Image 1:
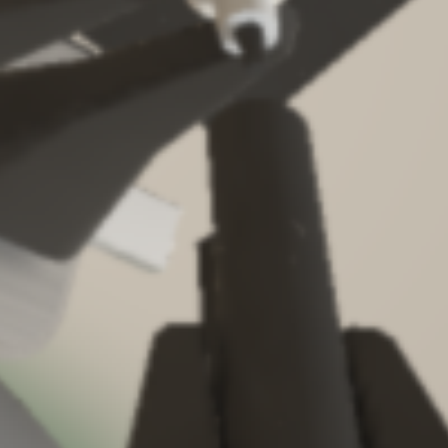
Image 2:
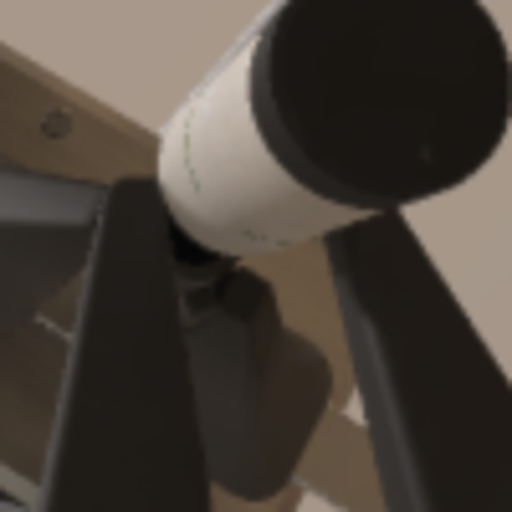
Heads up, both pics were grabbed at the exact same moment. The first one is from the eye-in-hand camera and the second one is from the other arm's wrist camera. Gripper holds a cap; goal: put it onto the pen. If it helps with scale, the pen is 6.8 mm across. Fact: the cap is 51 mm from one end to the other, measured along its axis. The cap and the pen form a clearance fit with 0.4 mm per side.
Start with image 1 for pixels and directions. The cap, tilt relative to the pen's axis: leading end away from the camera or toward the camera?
away

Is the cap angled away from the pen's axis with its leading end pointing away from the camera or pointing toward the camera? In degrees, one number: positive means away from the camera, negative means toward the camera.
3.0

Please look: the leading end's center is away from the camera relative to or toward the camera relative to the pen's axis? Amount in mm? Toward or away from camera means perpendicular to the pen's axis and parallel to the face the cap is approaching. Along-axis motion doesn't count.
away, 0.5 mm

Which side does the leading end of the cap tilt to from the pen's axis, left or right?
right
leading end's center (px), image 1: x=257, y=135
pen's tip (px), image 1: x=257, y=69
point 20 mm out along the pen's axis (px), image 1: x=287, y=213
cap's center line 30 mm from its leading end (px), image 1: x=285, y=380
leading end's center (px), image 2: x=193, y=220
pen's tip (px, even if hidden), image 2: x=205, y=194
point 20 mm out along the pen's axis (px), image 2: x=168, y=218
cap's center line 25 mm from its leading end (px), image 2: x=172, y=246
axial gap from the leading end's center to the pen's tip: 8.9 mm
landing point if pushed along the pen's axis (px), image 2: x=211, y=210
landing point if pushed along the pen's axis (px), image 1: x=245, y=75
